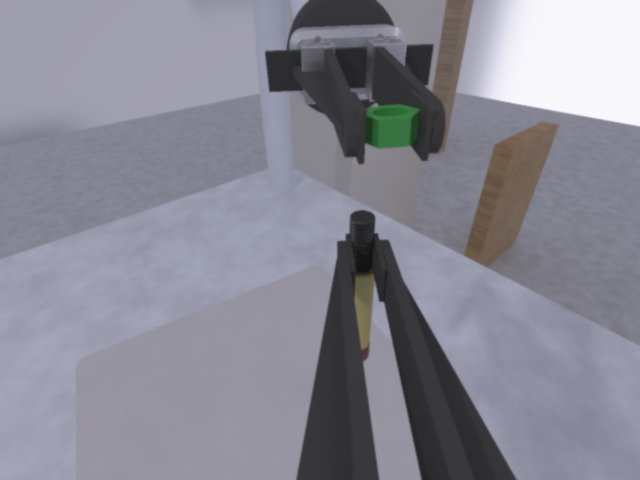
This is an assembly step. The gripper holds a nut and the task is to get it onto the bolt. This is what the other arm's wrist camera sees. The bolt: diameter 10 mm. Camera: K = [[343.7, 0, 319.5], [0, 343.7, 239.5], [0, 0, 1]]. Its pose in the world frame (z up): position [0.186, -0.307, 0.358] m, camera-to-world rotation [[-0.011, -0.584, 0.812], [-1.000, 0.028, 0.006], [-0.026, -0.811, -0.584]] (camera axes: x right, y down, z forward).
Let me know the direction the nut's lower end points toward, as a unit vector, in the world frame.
[-0.03, -0.05, -1.00]

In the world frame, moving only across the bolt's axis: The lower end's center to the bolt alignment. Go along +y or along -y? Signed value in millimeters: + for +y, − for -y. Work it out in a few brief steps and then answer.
Move right ≈ -7.1 mm, along [-0.17, -0.99, 0.00]
Move farther from the camera ≈ 2.0 mm, along [0.99, -0.17, 0.00]
y: -7.1 × -0.99 + 2.0 × -0.17 = 6.7 mm
=> 6.7

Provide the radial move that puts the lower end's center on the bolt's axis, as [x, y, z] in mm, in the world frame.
[3.2, 6.7, 0.0]

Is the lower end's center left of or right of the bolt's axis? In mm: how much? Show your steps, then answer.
Lower end at (388, 139), bolt at (362, 216)
Gap along the axis ≈ 30.2 mm
Pushed straight on, it lands at (381, 220)
Its miss has a component of 19.4 px right
Scale that way ≈ 2.72 px/mm
Offset = 19.4 / 2.72 = 7.1 mm
=> Right, 7.1 mm

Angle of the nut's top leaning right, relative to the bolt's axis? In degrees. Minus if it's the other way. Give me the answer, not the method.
-3

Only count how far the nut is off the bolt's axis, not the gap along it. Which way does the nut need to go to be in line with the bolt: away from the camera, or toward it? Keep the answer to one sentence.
It needs to go away from the camera.

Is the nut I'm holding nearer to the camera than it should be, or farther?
It's nearer than it should be.
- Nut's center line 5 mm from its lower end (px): (389, 123)
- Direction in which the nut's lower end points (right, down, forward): [0.07, 0.83, 0.56]
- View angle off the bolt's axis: 58°
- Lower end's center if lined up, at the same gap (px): (366, 136)
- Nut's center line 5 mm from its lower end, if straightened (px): (390, 123)
